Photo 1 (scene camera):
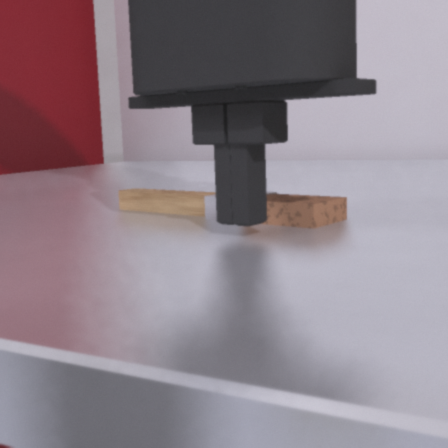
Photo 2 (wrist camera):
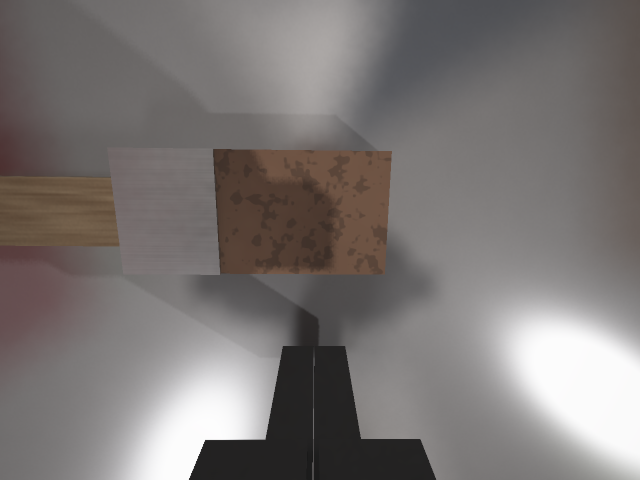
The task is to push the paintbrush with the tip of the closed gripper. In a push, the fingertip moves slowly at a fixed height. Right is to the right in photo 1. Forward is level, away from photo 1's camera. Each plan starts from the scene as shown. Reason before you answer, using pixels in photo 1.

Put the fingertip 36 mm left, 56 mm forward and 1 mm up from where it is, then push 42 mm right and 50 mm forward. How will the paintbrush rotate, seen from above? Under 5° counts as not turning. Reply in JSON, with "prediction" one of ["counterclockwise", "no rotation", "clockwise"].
Center of mass: [226, 204]
Path: [174, 209] to [246, 196]
Looking along the push, its line passes 14 mm left of the center of mass.
Pushing on the left turns it clockwise.
Answer: {"prediction": "clockwise"}

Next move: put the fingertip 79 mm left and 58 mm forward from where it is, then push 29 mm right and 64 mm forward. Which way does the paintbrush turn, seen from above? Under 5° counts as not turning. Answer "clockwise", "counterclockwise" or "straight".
Center of mass: [226, 204]
Path: [97, 212] to [160, 198]
Looking along the push, its line passes 61 mm left of the center of mass.
Pushing on the left turns it clockwise.
Answer: clockwise

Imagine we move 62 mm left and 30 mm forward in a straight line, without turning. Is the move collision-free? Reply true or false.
Path of the gripper's tip: [242, 223] to [120, 219]
Height above the table: 6 mm to 6 mm
Nothing is in the way.
Answer: true
